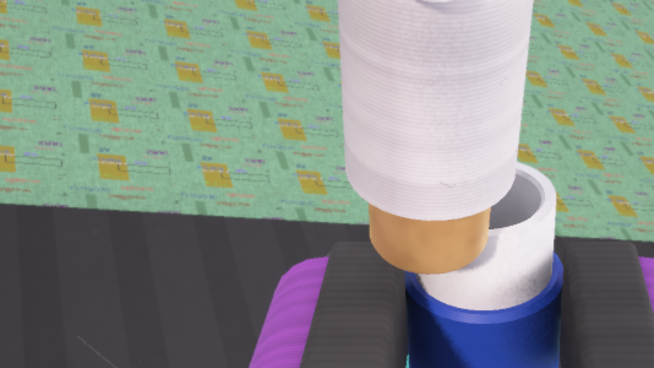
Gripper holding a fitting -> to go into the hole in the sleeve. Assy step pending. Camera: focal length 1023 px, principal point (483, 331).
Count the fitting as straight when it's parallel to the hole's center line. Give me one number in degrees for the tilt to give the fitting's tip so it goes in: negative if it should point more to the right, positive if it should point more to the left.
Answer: -3°
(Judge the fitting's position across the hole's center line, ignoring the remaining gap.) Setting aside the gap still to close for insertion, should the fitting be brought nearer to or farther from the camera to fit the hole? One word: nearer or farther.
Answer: farther
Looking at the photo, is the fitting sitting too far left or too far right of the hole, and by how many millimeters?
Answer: Too far left, 6.2 mm
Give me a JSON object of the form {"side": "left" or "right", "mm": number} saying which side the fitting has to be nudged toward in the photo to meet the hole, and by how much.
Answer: {"side": "right", "mm": 6.2}
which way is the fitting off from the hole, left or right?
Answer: left
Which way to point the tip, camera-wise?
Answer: Toward the camera.
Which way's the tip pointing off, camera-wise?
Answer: Away from the camera.
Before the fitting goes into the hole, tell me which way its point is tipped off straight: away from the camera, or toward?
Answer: Away
